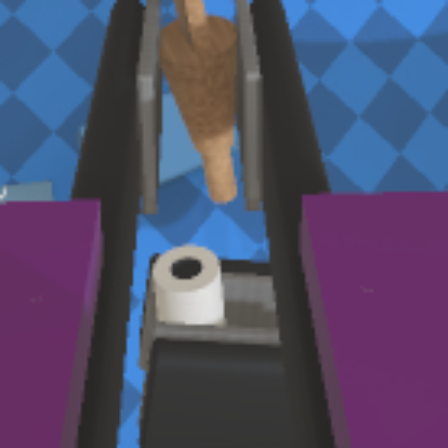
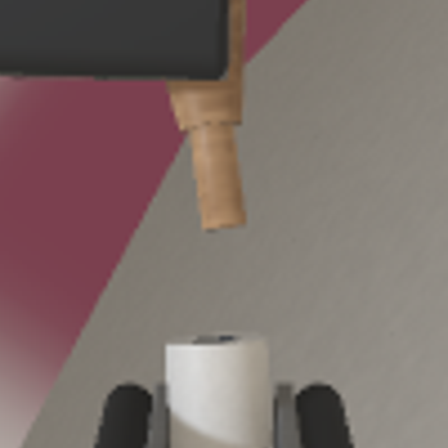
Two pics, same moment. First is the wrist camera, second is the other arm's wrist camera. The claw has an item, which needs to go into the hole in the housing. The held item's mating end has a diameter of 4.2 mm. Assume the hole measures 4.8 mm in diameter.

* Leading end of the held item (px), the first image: [223, 193]
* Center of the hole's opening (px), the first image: [186, 268]
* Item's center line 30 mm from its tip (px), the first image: [192, 21]
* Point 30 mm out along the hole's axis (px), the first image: [167, 92]
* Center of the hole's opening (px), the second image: [216, 339]
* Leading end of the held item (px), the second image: [225, 227]
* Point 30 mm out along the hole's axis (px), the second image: [200, 36]
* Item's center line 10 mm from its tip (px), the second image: [210, 123]
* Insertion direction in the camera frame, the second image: [0.05, 1.00, -0.01]
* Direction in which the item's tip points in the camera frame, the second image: [0.13, 0.99, -0.09]
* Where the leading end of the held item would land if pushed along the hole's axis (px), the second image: [231, 346]
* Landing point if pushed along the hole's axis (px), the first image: [228, 256]
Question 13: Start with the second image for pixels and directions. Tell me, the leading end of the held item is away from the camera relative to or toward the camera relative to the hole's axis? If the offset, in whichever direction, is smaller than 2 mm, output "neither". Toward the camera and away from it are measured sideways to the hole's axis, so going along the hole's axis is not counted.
Toward
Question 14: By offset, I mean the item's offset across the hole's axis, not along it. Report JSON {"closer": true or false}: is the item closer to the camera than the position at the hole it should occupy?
{"closer": true}
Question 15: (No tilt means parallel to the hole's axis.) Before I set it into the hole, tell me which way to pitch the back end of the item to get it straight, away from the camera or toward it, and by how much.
Toward the camera by 4°
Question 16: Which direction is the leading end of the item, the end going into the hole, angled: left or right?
right
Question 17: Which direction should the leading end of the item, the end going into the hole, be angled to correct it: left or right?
left
